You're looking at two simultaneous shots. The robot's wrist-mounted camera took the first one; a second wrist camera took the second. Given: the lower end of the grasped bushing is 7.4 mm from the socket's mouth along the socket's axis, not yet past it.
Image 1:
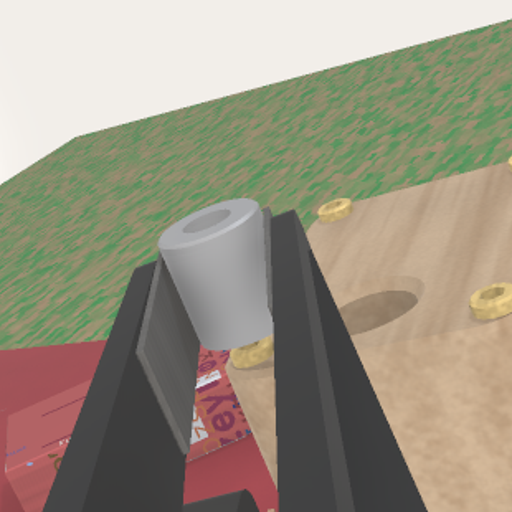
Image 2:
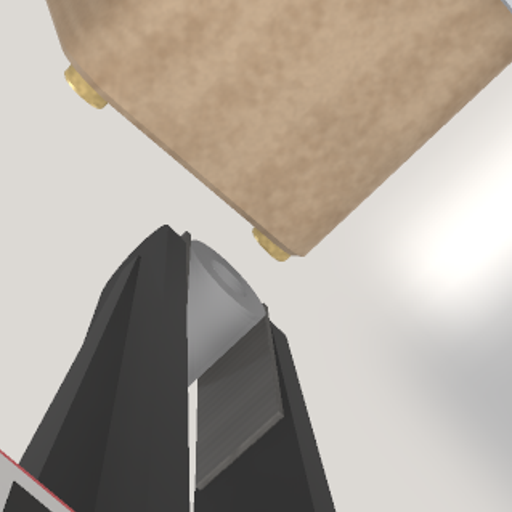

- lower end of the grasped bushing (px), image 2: (228, 278)
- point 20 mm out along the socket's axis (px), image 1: (316, 179)
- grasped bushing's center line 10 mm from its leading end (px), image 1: (221, 257)
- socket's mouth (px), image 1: (364, 305)
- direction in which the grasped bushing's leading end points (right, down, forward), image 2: [0.69, -0.67, -0.27]
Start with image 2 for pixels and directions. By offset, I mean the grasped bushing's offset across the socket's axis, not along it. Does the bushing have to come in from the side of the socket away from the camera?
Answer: No
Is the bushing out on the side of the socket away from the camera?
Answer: No
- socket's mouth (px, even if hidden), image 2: (189, 147)
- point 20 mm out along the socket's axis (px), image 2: (92, 245)
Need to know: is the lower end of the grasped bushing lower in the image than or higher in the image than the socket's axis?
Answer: lower
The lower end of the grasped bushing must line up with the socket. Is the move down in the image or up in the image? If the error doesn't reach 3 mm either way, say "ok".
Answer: up
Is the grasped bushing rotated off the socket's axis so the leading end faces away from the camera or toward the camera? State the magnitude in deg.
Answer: 0 deg
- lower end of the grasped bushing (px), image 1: (249, 323)
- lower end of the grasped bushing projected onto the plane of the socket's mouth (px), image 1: (269, 370)
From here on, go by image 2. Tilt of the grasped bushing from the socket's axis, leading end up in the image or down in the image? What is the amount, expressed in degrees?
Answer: 0 deg
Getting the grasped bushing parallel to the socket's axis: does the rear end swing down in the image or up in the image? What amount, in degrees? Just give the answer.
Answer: 0 deg
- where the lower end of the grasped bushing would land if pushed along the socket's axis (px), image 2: (268, 240)
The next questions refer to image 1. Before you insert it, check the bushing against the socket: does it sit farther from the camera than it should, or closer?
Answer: Closer
